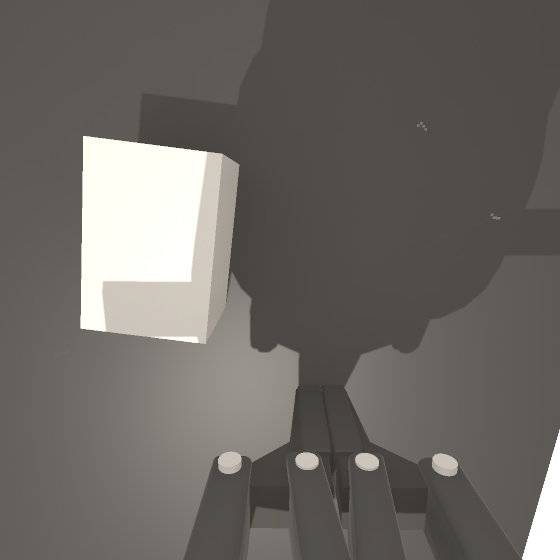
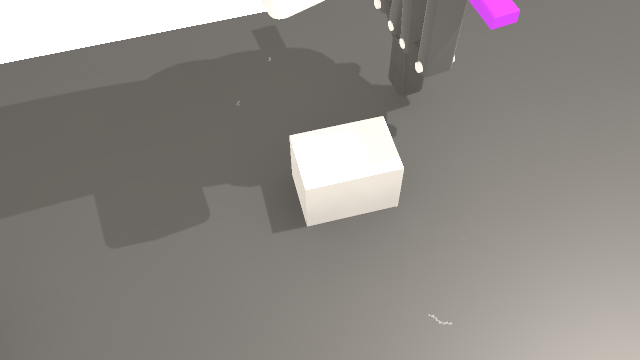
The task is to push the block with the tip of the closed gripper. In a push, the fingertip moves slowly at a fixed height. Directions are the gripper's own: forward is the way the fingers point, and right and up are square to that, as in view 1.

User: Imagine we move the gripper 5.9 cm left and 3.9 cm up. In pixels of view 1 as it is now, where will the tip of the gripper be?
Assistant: (102, 270)

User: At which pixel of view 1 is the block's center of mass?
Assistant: (168, 238)

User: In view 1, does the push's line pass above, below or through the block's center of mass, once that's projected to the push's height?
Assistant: Below it

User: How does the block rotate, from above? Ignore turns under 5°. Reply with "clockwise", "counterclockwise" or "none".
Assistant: clockwise
